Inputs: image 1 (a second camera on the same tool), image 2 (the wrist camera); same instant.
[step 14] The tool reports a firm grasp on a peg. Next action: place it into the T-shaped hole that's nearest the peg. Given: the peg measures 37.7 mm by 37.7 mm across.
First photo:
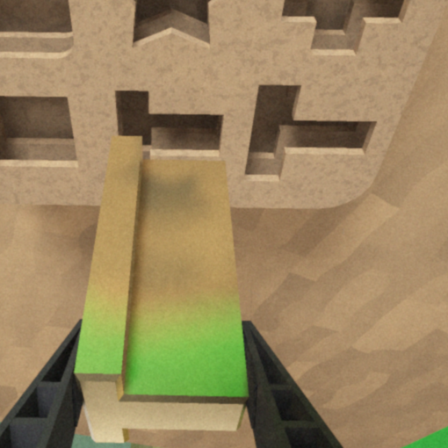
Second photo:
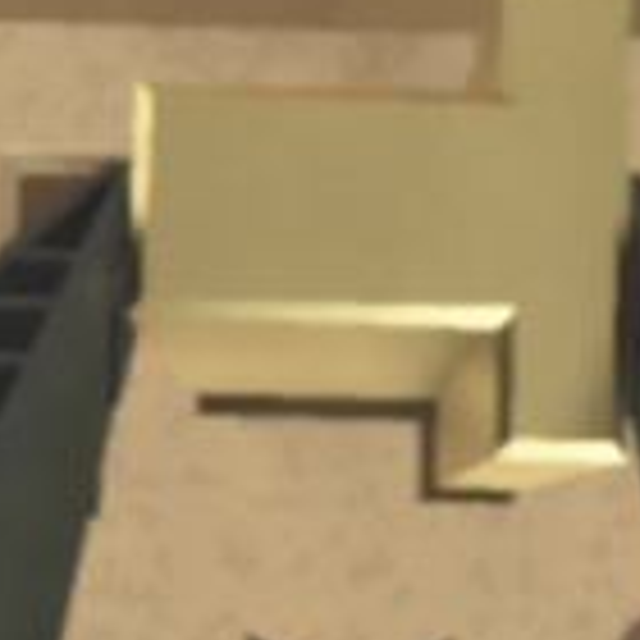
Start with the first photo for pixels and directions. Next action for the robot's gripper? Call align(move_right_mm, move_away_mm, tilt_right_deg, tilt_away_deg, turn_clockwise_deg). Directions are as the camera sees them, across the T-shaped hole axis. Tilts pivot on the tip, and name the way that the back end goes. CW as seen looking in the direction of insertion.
align(0.0, -0.2, 0, 0, 0)
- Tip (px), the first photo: (169, 177)
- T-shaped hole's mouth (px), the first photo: (169, 135)
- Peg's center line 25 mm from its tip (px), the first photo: (168, 230)
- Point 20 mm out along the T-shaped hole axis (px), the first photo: (169, 170)
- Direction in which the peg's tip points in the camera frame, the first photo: [0.02, -0.70, 0.71]
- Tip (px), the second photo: (360, 318)
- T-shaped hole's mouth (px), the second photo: (357, 338)
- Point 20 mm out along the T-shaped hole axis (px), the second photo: (359, 322)
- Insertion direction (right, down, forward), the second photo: [0.01, 0.14, 0.99]
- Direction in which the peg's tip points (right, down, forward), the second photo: [0.00, 0.15, 0.99]
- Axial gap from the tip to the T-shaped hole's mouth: 23.5 mm
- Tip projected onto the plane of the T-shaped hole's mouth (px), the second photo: (357, 337)
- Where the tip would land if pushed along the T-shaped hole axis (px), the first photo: (169, 136)
